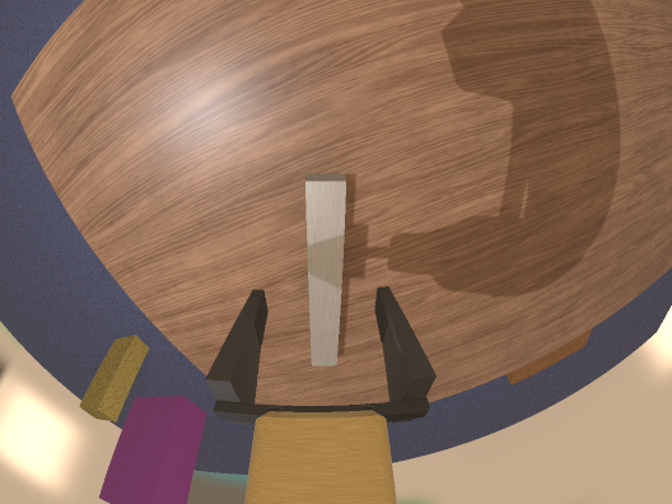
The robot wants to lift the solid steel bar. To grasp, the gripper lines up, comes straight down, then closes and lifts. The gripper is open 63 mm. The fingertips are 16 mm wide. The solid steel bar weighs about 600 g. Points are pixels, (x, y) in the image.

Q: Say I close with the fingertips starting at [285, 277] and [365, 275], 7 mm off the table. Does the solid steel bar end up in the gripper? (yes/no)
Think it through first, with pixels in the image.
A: Way in: clear.
The fingers overlap it by 9 mm from their tips.
Width at the pads: 25 mm
Once gripped, the pads press on it head-on.
Weight: about 600 g
Center of mass: [324, 291], 15 mm horizontally from the middle of where it's gripped
The pads can hold that.
Answer: yes
